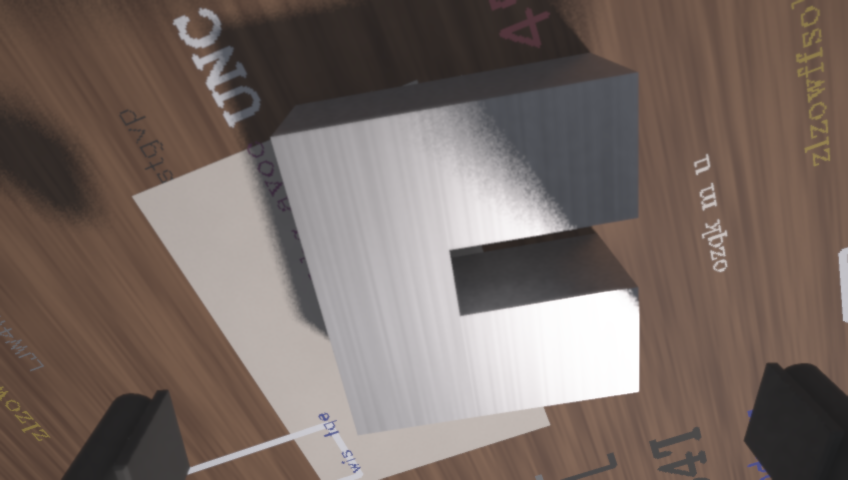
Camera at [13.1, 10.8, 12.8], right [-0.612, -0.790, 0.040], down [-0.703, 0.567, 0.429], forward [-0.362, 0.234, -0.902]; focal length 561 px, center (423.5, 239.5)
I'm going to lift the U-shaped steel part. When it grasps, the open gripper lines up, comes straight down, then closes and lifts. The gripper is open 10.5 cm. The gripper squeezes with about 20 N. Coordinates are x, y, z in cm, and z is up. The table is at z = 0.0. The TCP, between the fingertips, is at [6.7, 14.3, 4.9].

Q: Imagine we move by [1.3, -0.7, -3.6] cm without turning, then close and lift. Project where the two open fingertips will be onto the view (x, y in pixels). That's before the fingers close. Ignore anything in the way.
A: [216, 264] and [672, 246]

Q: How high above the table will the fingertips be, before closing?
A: 1.3 cm

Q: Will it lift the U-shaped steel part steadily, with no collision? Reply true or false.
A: true

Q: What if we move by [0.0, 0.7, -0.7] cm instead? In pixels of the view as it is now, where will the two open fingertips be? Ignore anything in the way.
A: [170, 419] and [702, 394]

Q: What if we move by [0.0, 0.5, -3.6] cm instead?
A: [219, 329] and [651, 310]

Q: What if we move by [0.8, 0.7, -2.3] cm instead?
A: [164, 343] and [647, 323]

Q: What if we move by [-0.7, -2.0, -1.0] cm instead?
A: [300, 359] and [832, 336]

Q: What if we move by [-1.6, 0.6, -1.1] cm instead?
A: [239, 449] and [729, 426]
